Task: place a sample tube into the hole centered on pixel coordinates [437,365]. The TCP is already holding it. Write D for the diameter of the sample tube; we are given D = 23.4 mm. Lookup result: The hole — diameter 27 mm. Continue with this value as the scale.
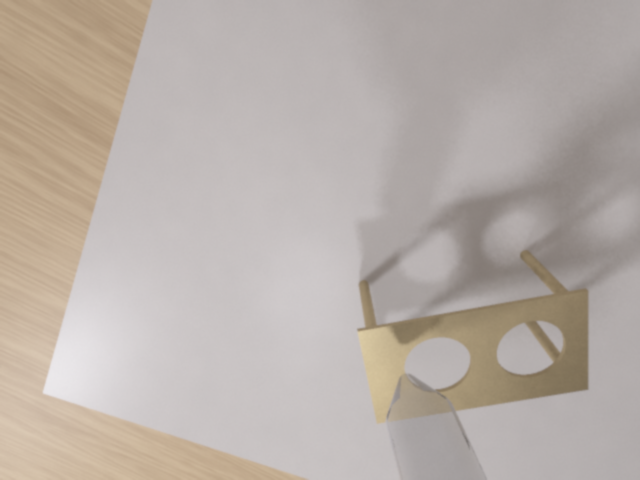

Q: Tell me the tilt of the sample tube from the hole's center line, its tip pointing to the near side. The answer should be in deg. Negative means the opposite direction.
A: 0
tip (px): (406, 379)
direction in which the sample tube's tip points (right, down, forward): [-0.06, -0.36, 0.93]
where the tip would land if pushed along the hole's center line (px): (400, 356)
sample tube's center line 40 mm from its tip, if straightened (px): (428, 467)
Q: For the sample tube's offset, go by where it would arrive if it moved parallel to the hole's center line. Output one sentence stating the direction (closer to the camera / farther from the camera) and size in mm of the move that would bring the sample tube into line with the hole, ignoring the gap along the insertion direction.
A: Move it 9.2 mm farther from the camera.
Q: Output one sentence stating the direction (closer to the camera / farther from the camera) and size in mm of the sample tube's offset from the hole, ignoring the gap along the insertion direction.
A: The sample tube is 9.2 mm closer to the camera.
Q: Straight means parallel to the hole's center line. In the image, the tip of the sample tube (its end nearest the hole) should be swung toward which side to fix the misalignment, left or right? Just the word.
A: right
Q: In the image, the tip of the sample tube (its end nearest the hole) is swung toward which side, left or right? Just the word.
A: left
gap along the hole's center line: 0.0144 m
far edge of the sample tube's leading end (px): (408, 385)
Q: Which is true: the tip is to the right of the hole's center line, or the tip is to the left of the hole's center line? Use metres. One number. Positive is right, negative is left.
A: -0.0132
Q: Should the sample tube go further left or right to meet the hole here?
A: right
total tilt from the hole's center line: 4 degrees
